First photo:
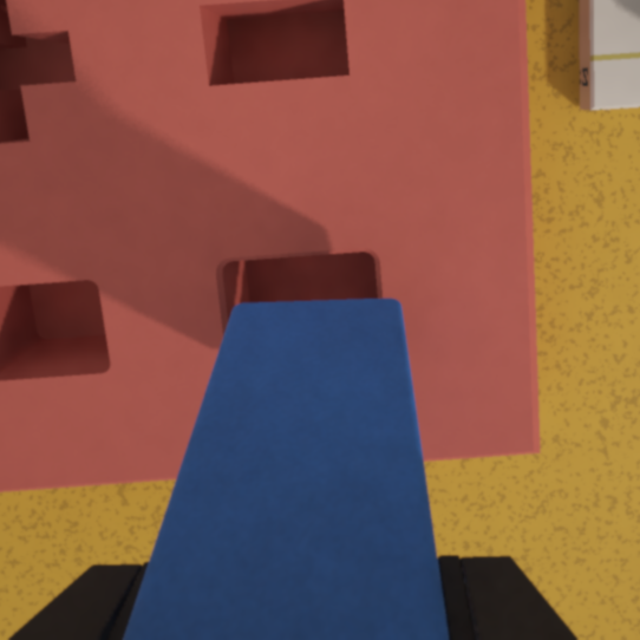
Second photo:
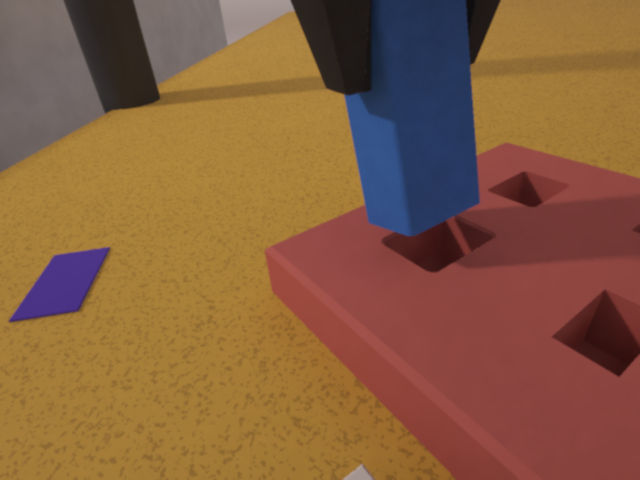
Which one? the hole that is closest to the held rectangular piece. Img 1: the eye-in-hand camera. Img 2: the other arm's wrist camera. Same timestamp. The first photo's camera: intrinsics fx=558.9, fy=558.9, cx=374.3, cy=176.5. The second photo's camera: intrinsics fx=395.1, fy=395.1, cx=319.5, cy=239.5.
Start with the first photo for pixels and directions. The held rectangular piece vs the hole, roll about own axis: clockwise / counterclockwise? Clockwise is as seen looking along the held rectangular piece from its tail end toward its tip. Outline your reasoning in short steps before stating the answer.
Across its tip, its midline runs from (237, 354) to (401, 348)
Matched to the hole, that would run from (237, 357) to (401, 344)
So it's rolled about 3° clockwise
Answer: Clockwise

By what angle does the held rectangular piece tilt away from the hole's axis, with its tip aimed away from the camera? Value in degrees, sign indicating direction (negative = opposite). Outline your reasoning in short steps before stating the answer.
Tip at (319, 351)
30 mm back along its center line: (307, 504)
If it were straight, that would be at (298, 459)
The difference has a component of 46.0 px away from the camera
At about 7.07 px/mm, that's 46.0 / 7.07 = 6.5 mm
Its tail end leans asin(6.5 / 30) = 13° that way, so its tip points towards the camera
Answer: -13

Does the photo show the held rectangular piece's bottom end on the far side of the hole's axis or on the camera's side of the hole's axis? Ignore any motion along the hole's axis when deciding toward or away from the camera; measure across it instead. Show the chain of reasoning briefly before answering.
The first photo: tip at (319, 351), hole at (302, 312)
The second photo: tip at (422, 212), hole at (438, 237)
Let g be the gap along the axis, d the offset away from the first photo's camera, and s the offset to the right in the first photo
s ≈ 5.0 mm
In the first photo it looks 5.7 mm out along the axis: 0.39 g + 0.92 d - 0.05 s = 5.7
In the second photo it looks 7.6 mm out along the axis: 0.84 g + 0.45 d - 0.31 s = 7.6
Solving: g = 9.6 mm, d = 2.4 mm
Answer: Far side

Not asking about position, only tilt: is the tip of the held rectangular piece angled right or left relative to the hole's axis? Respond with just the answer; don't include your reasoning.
Left
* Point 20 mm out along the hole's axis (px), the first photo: (287, 360)
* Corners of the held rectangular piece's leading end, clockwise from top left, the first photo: (230, 303), (402, 297), (401, 394), (243, 401)
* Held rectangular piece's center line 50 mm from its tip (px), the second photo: (400, 41)
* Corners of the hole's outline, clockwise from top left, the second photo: (381, 240), (441, 210), (495, 234), (433, 272)
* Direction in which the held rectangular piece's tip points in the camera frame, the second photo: [0.22, 0.90, 0.38]
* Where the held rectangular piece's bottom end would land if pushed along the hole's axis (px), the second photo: (420, 237)
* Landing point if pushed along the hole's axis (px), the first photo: (324, 328)

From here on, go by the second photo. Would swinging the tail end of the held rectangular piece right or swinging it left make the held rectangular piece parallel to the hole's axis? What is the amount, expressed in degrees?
Right, 11°

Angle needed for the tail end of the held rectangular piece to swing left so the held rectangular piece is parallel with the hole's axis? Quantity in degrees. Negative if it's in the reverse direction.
-11
